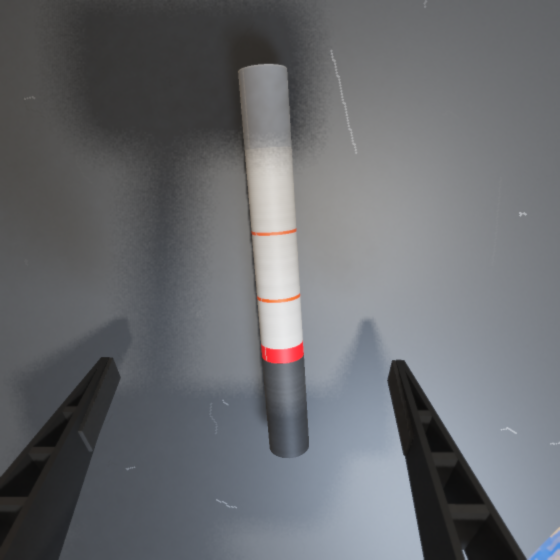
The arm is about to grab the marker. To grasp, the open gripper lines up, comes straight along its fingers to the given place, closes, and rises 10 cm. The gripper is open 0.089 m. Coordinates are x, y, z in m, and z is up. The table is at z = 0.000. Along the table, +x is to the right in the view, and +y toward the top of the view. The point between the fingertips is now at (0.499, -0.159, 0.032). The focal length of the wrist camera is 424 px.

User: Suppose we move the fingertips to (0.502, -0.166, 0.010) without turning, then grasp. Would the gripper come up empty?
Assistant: No.
